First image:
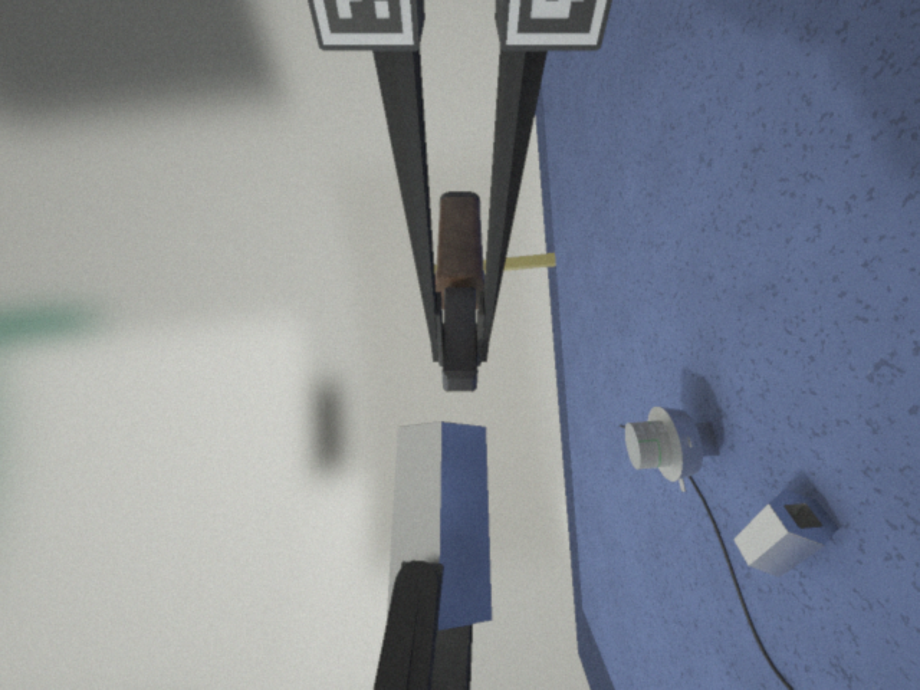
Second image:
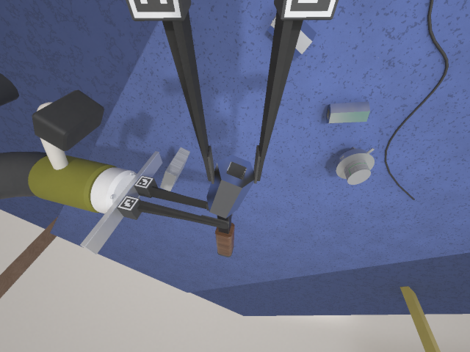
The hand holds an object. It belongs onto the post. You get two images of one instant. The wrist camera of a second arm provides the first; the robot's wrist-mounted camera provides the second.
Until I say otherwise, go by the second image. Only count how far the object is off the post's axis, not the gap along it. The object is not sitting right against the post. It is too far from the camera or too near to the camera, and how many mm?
Too near to the camera, by 5.2 mm.
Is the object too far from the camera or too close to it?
Too close to the camera, by 5.2 mm.
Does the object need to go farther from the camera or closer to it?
Farther from the camera, by 5.2 mm.
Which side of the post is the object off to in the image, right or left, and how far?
Left, 1.9 mm
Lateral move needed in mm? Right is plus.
1.9 mm
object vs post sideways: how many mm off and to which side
1.9 mm, left
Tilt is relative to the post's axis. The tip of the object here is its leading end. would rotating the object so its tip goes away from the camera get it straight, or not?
no
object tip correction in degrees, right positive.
14
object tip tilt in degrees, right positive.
-14
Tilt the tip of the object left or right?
Right
